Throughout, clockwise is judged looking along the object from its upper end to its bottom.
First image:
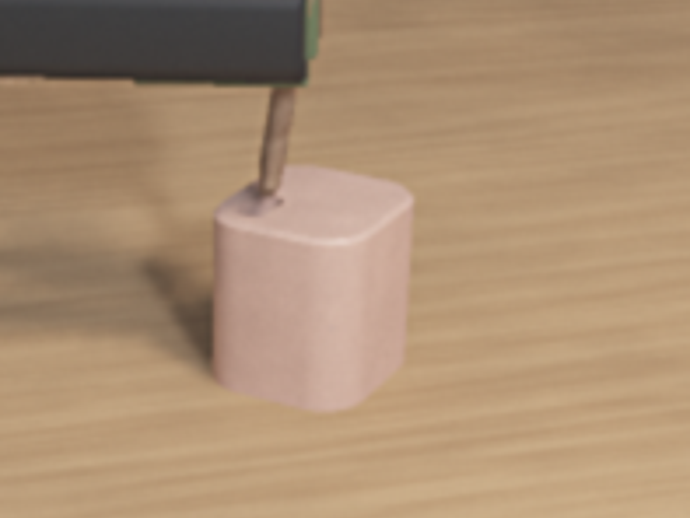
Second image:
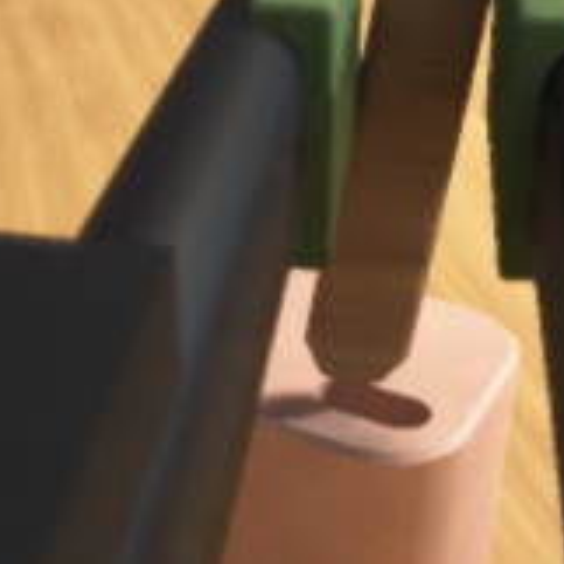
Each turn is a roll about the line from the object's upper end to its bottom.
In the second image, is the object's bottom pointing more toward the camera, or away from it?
Away
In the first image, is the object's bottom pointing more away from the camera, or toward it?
Away
